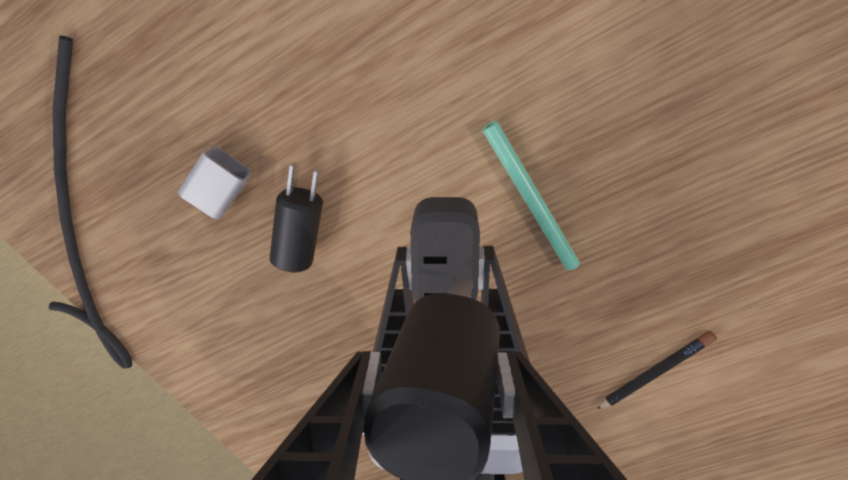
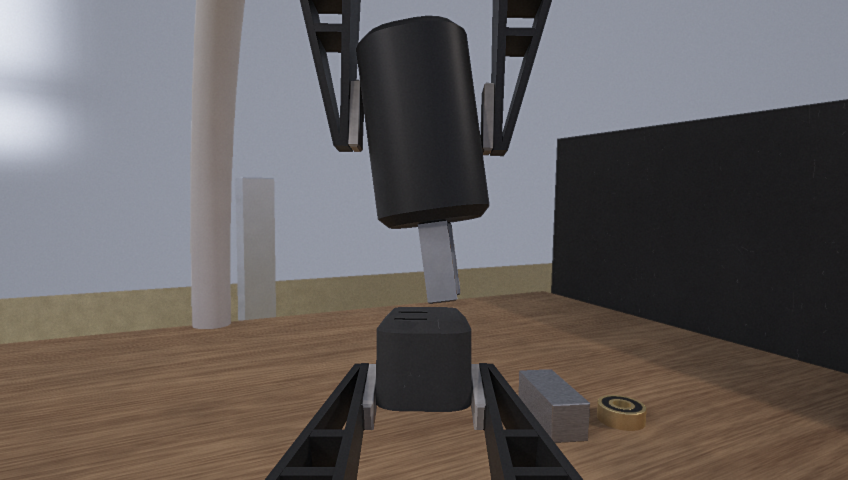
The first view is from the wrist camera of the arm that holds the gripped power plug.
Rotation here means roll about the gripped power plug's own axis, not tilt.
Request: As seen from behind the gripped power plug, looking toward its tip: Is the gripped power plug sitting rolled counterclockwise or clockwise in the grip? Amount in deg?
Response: clockwise, 6 degrees
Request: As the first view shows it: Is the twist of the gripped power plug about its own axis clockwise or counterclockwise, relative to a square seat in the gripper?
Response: clockwise
